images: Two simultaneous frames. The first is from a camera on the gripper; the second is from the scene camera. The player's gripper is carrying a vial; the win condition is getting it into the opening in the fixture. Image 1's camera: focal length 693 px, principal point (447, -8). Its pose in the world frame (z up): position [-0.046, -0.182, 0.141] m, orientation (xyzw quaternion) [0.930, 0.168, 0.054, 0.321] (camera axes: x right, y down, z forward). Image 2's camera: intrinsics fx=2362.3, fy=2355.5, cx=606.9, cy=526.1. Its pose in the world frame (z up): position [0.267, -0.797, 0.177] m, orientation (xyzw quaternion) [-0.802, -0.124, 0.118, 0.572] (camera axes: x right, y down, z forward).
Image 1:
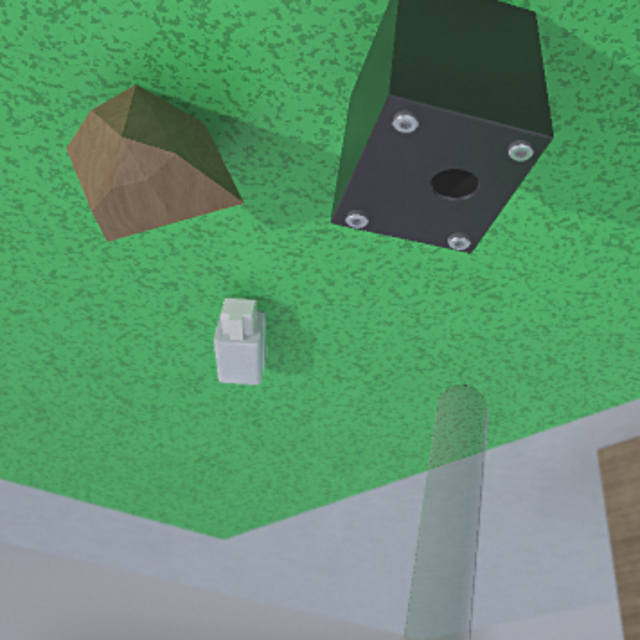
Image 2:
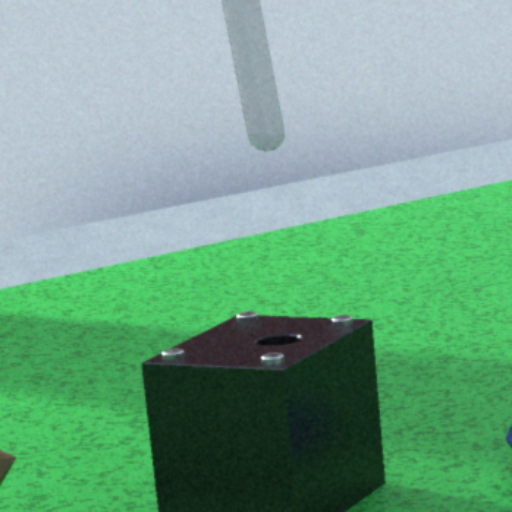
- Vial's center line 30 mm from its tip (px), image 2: (245, 22)
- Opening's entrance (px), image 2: (278, 339)

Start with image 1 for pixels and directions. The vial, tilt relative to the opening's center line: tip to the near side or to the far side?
Far side

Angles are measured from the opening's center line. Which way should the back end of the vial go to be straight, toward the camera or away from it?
Away from the camera, by 11°.
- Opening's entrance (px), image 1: (454, 185)
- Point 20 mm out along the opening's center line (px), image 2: (270, 257)
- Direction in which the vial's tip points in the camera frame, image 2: [0.17, 0.98, 0.14]
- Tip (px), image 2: (269, 150)

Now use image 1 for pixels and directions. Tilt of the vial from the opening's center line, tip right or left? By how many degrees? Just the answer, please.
Right, 7°

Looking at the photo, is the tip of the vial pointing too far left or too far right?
It's pointing too far right.
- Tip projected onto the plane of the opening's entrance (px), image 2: (287, 336)
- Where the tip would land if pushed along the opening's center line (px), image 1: (462, 177)
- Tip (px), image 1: (464, 389)
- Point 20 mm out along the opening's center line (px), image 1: (455, 266)

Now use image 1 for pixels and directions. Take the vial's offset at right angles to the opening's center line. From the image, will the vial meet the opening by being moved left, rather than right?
Yes

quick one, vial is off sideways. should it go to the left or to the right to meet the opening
to the left

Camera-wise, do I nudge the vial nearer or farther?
farther
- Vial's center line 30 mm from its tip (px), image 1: (441, 599)
